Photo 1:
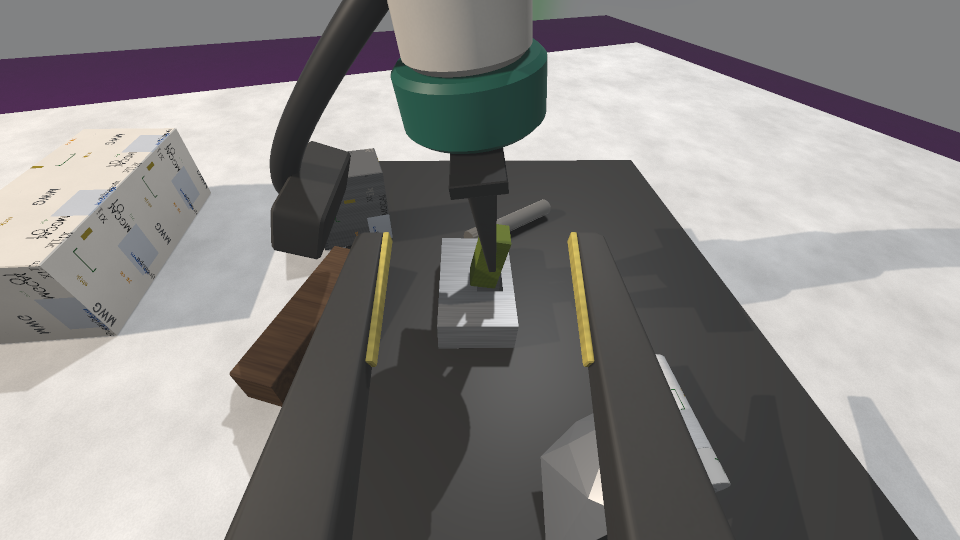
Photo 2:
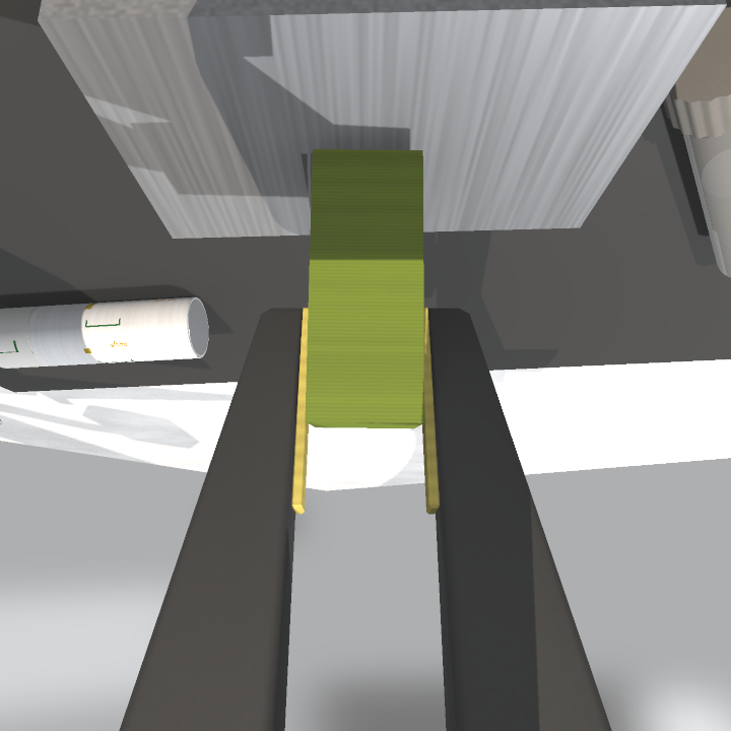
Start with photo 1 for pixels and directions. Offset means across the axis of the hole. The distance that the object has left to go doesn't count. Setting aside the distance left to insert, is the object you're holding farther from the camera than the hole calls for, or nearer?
Farther
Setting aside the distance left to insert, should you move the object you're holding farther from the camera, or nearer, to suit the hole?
Nearer
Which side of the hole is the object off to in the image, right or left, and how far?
Left, 5.1 mm
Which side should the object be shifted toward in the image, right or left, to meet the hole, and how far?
Right, 5.1 mm
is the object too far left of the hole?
yes
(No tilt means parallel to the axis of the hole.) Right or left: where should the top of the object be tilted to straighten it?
left
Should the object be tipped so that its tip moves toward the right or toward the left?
Its tip should move toward the right.
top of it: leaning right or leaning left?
right
